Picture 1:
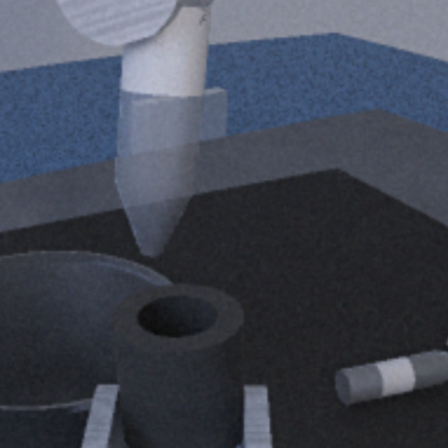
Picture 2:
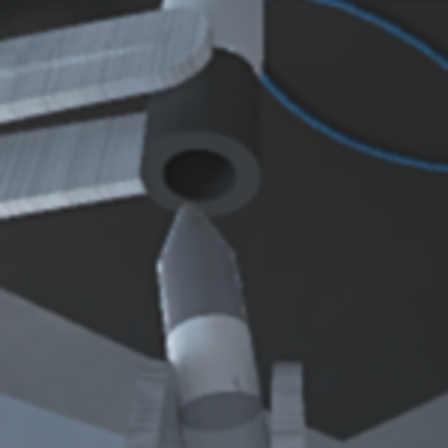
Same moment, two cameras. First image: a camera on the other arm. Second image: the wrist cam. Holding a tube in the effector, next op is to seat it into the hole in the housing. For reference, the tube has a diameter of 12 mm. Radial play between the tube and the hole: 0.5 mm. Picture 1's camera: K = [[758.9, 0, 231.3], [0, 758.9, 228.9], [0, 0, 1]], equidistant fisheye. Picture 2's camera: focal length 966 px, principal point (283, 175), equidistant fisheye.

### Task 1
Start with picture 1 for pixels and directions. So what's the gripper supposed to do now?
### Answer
Swing the tube's back end 7° to the left and 8° nearer to the camera, pivoting on its tip. Move the tube 4 mm to the right. Then guide it straight in.
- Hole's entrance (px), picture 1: (177, 315)
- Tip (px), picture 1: (151, 253)
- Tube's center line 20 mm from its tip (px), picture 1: (159, 122)
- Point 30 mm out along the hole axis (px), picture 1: (169, 132)
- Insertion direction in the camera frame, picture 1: [0.01, 0.91, 0.41]
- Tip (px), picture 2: (188, 209)
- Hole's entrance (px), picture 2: (199, 176)
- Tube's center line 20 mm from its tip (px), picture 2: (204, 312)
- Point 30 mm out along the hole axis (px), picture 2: (189, 317)
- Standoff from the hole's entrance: 11 mm
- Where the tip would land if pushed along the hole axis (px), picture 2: (192, 161)
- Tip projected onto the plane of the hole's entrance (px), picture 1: (155, 315)
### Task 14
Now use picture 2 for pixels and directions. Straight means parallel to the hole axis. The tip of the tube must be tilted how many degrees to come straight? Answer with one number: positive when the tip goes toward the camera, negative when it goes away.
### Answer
-2°
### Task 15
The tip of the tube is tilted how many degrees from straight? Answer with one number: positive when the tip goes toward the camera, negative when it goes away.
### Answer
+2°
